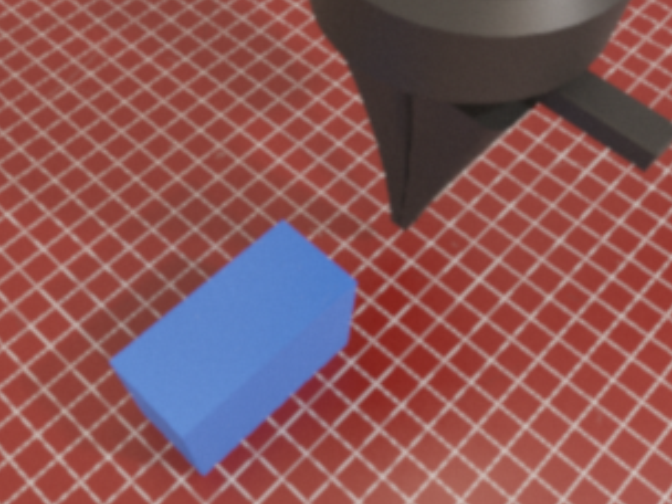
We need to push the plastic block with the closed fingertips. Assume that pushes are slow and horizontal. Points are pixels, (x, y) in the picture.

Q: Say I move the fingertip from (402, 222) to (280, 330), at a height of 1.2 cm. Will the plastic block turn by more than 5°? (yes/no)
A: no
